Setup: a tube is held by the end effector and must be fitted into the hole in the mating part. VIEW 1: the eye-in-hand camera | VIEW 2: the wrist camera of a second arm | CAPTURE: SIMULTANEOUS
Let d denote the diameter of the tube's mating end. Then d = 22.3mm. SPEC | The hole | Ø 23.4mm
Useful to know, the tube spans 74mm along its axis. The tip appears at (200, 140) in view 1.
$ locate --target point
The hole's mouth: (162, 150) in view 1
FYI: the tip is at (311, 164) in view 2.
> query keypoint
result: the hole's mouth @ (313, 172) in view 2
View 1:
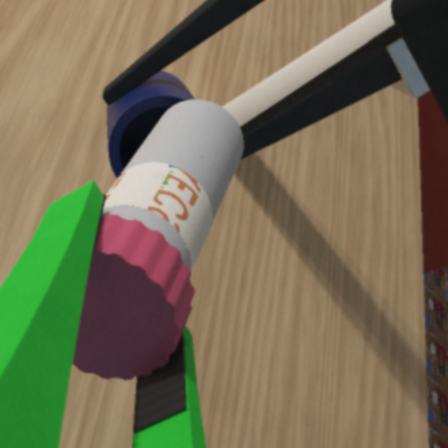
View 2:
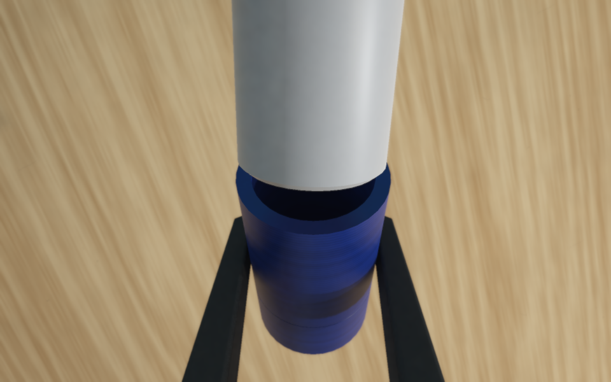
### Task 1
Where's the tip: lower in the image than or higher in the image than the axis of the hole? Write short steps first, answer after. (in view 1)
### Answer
Tip at (200, 140), hole at (162, 150)
Gap along the axis ≈ 11.4 mm
Pushed straight in, it lands at (194, 130)
Its miss has a component of 20.0 px up in the image
Scale that way ≈ 3.68 px/mm
Offset = 20.0 / 3.68 = 5.4 mm
Final answer: higher
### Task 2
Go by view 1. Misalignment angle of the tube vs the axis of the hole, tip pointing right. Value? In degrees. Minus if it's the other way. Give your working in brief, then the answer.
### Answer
Tip at (200, 140)
50 mm back along its center line: (141, 243)
If it were straight, that would be at (234, 202)
The difference has a component of 89.4 px left
At about 5.21 px/mm, that's 89.4 / 5.21 = 17.2 mm
Its back end leans asin(17.2 / 50) = 20° that way, so its tip points right
Final answer: 20
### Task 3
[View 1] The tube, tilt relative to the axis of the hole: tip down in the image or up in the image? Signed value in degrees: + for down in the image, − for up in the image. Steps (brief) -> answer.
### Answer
Tip at (200, 140)
50 mm back along its center line: (141, 243)
If it were straight, that would be at (234, 202)
The difference has a component of 47.6 px down in the image
At about 4.92 px/mm, that's 47.6 / 4.92 = 9.7 mm
Its back end leans asin(9.7 / 50) = 11° that way, so its tip points up in the image
Final answer: -11
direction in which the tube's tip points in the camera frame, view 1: [0.33, -0.50, 0.80]
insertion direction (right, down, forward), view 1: [-0.02, -0.34, 0.94]
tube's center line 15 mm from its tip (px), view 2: (315, 62)
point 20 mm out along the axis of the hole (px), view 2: (313, 79)
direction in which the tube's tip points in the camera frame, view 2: [-0.03, 0.92, 0.39]
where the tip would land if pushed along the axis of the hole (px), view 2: (312, 213)
